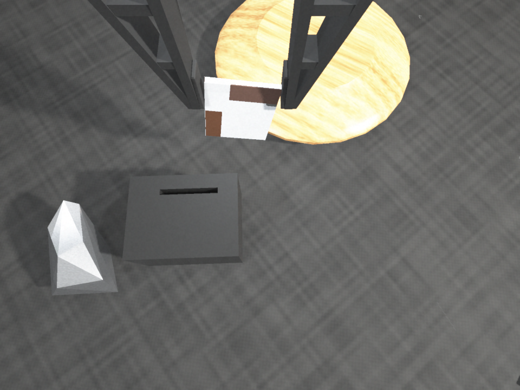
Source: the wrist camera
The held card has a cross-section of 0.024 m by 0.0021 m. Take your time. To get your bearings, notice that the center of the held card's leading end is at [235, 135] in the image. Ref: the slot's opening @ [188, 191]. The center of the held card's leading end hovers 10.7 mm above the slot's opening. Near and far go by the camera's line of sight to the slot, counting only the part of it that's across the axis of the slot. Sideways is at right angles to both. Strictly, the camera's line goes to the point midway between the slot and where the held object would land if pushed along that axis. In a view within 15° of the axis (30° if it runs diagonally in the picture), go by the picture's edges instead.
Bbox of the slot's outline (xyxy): [159, 187, 217, 194]
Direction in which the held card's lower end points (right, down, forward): [-0.15, 0.33, 0.93]
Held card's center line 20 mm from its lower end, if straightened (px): [231, 107]
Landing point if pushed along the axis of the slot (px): [237, 147]
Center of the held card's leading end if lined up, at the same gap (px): [182, 182]

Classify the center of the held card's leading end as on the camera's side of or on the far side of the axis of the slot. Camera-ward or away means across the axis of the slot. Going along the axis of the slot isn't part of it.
Far side

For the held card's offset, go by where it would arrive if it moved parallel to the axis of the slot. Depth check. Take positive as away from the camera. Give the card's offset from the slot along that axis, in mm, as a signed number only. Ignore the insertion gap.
+11.2

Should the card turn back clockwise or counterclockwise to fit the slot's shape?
counterclockwise

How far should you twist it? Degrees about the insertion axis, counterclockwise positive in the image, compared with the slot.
+2

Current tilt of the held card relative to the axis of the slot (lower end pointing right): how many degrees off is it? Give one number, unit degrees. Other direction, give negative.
-9

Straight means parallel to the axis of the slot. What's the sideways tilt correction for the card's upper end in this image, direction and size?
Left, 9°

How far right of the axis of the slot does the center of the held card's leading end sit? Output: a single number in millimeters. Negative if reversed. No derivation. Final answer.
26.1

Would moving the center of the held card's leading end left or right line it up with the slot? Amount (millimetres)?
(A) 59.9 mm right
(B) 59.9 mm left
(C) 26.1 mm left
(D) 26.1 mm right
C

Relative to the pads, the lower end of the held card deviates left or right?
Left
